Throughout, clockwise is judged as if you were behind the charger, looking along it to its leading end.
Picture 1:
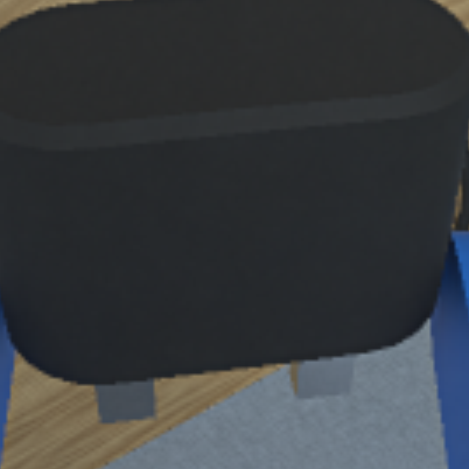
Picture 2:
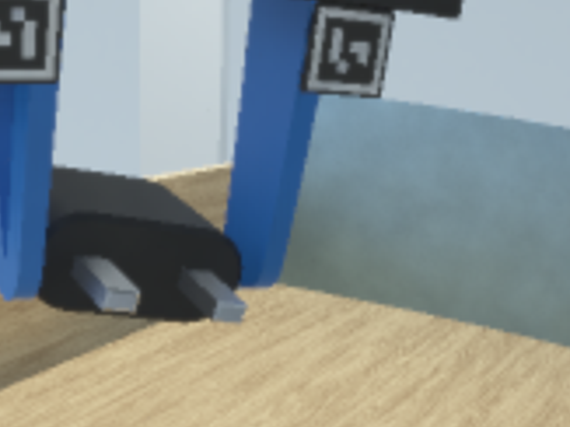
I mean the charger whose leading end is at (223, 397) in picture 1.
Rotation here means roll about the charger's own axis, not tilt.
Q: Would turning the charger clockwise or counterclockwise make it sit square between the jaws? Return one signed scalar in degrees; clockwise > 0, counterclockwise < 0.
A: +9
